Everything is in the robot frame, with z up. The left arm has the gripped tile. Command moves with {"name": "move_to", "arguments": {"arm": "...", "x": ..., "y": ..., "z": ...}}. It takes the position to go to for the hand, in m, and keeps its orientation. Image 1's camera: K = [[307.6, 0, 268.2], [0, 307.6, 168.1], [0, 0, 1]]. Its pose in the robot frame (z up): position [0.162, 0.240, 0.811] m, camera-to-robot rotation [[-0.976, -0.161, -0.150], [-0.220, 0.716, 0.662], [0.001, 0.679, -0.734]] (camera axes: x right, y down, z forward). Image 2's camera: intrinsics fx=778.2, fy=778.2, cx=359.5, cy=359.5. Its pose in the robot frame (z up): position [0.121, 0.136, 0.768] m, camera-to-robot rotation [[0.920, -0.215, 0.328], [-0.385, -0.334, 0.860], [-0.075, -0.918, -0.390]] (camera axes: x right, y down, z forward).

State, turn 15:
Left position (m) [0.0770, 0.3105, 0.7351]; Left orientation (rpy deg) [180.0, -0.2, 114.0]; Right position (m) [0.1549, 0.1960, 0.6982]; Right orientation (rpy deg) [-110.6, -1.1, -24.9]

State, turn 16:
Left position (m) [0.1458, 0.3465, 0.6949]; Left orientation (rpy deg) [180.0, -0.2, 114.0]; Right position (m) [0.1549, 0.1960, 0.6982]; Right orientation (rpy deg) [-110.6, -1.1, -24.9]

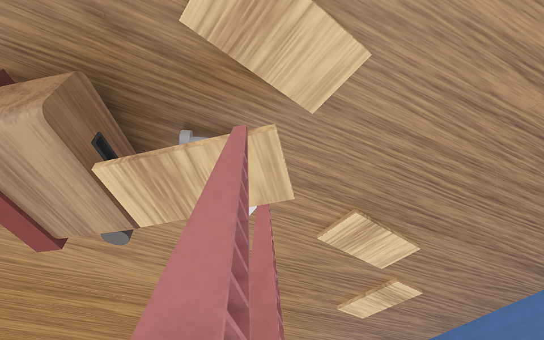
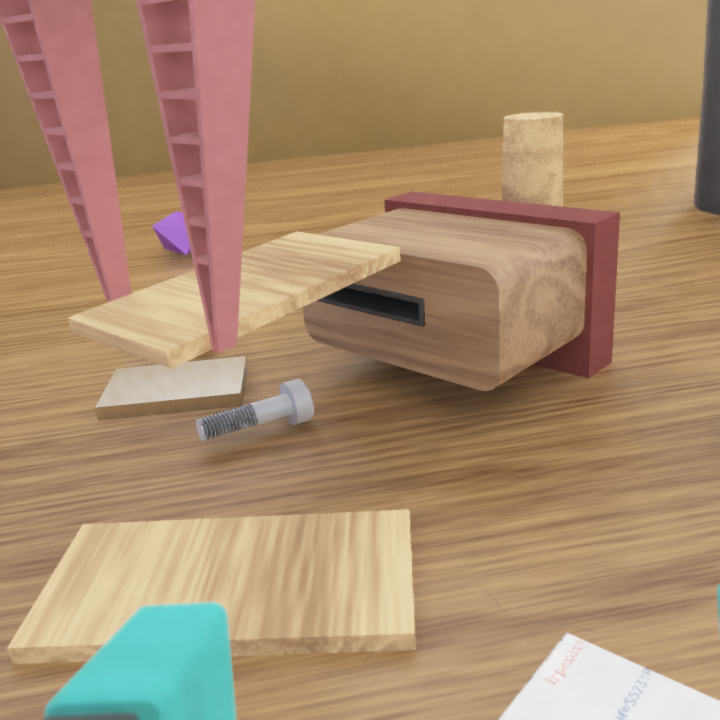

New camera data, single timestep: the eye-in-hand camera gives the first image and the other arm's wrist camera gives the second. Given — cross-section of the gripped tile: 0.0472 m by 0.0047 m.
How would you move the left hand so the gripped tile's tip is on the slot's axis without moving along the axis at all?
{"name": "move_to", "arguments": {"arm": "left", "x": 0.1460, "y": 0.3462, "z": 0.6731}}
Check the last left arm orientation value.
[180.0, -0.2, 114.0]
